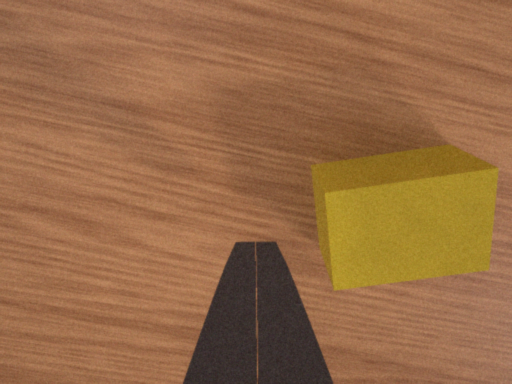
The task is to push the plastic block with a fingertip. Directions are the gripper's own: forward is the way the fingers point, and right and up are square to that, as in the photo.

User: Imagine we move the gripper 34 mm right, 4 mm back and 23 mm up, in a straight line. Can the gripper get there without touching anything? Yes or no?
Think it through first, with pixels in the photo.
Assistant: Path of the gripper's tip: (255, 247) to (362, 188)
Height above the table: 23 mm to 27 mm
After 19 mm, a finger hits the plastic block at (327, 218).
Answer: No

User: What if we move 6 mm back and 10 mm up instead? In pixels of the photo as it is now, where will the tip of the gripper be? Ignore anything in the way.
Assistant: (255, 231)
